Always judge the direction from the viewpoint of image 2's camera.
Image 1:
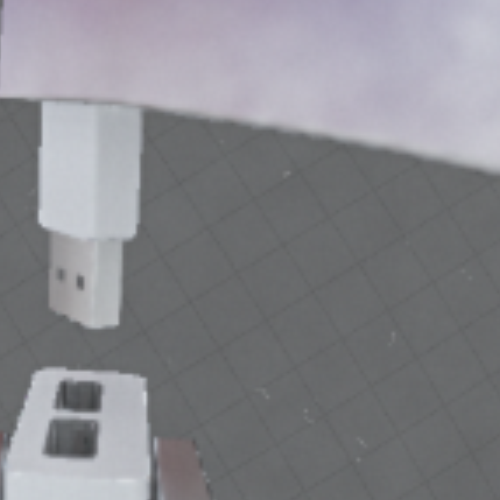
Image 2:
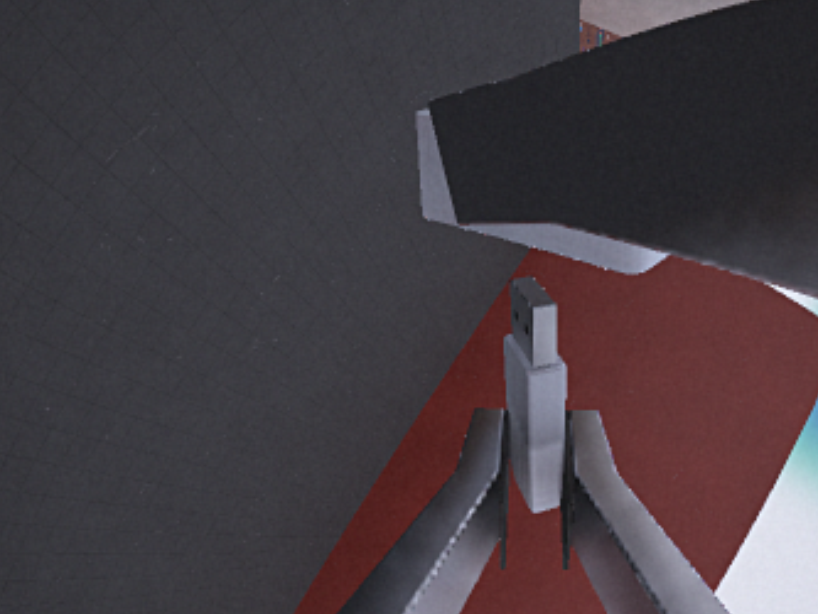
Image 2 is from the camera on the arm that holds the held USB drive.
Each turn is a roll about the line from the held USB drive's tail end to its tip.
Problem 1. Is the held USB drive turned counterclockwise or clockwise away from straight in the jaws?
Counterclockwise
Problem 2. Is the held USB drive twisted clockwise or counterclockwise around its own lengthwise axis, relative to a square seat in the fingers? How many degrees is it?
Counterclockwise, 20.5°
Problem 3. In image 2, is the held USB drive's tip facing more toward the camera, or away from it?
Toward
